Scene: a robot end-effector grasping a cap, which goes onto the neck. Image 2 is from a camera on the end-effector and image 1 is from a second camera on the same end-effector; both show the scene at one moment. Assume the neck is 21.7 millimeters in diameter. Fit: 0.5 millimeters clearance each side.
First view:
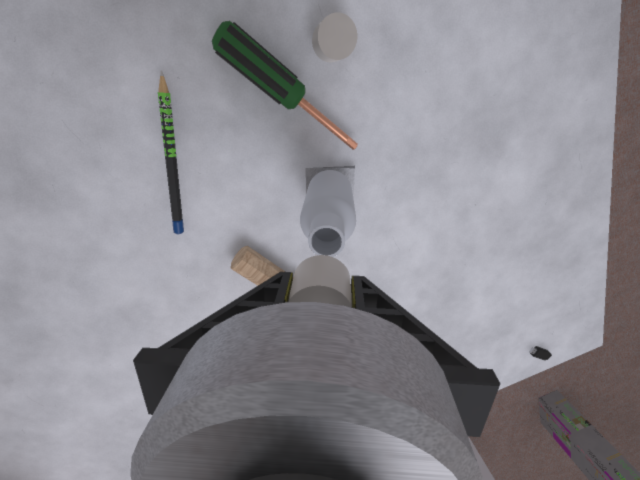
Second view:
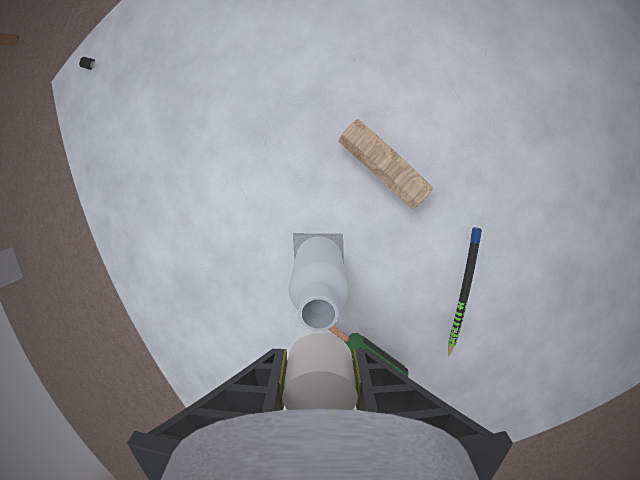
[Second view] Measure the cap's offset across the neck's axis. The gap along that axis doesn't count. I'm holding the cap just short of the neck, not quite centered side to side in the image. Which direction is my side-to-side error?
Rightward.

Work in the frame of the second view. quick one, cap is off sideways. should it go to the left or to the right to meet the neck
to the left
